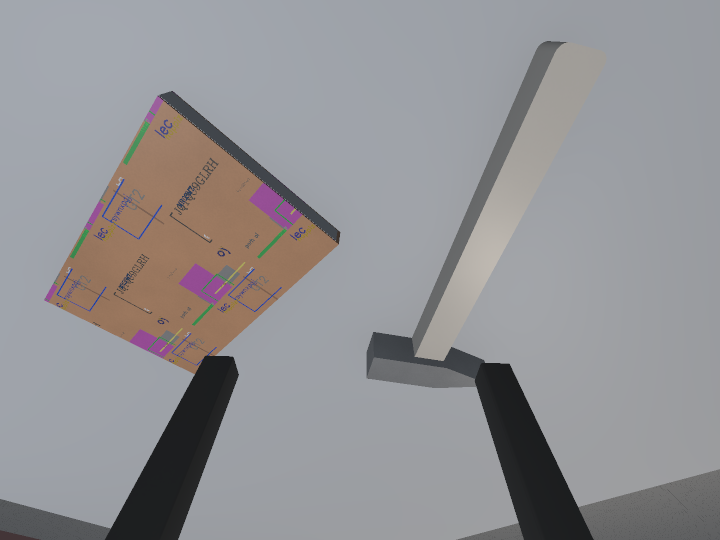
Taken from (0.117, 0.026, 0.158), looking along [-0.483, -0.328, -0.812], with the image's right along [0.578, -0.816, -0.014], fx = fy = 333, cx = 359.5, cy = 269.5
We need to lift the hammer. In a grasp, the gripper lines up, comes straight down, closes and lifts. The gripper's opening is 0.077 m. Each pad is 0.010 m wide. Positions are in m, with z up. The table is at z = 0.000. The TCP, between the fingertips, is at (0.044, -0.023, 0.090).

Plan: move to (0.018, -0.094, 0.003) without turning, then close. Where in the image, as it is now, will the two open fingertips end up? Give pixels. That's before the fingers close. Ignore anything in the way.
(368, 318) and (488, 321)

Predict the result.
It's held firmly, and lifts cleanly.

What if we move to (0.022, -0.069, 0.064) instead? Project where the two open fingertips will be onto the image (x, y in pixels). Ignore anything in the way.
(329, 381) and (496, 386)

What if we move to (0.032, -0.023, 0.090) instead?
(222, 384) and (451, 390)

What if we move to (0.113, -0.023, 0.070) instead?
(362, 172) and (648, 180)

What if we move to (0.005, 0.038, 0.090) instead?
(5, 357) and (249, 363)

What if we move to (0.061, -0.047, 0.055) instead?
(336, 297) and (526, 302)

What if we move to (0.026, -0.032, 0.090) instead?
(241, 403) and (458, 408)

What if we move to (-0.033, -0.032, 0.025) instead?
(234, 350) and (362, 353)
